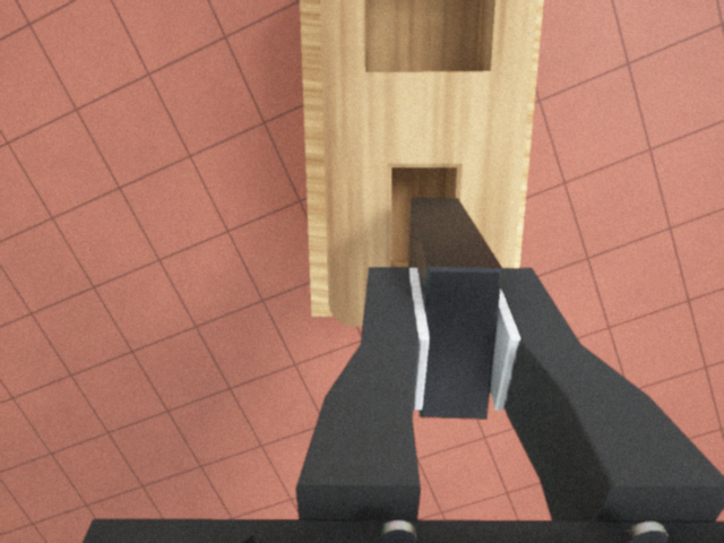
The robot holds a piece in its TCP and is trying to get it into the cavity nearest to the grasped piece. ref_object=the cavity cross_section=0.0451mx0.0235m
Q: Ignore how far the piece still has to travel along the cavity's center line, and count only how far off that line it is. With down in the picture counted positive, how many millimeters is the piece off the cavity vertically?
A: 4 mm
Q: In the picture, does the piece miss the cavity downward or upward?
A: It misses downward in the picture.
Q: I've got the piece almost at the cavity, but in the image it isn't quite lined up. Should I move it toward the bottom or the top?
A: top
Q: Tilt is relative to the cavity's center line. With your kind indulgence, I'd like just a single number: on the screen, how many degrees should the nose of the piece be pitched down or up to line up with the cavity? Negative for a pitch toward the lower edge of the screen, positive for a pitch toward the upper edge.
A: -2°
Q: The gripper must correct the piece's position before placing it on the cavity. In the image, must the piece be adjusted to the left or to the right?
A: To the left
